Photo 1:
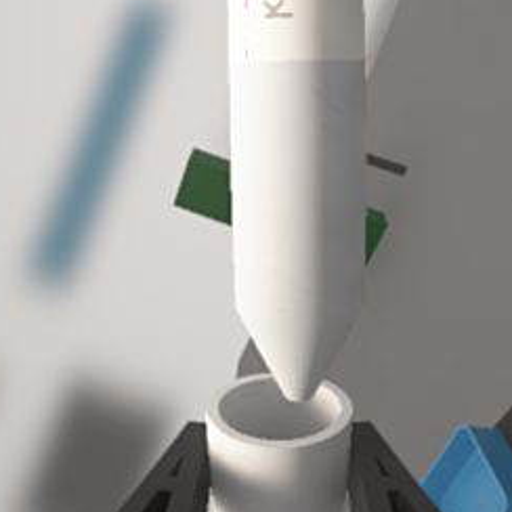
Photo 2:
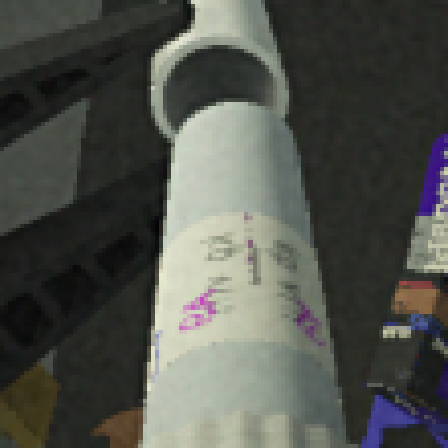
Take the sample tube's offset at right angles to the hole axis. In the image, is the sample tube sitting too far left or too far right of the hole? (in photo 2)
Right

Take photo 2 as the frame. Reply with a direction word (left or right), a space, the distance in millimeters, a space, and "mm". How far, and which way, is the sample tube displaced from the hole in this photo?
right 2.2 mm

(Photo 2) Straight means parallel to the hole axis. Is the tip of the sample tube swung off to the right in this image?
Yes.

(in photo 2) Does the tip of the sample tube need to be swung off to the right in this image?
No.

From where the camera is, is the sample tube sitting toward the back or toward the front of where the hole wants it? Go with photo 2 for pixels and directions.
back

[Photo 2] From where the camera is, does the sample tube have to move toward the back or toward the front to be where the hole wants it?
front
